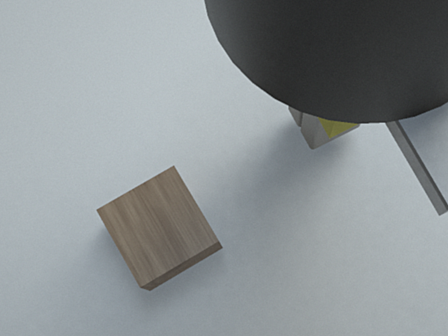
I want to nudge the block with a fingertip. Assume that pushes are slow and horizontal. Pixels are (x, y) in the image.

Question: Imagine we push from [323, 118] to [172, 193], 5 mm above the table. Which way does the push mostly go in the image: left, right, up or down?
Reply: left

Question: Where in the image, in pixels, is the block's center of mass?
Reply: [161, 229]

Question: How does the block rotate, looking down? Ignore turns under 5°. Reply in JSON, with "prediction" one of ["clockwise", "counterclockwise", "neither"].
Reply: {"prediction": "counterclockwise"}
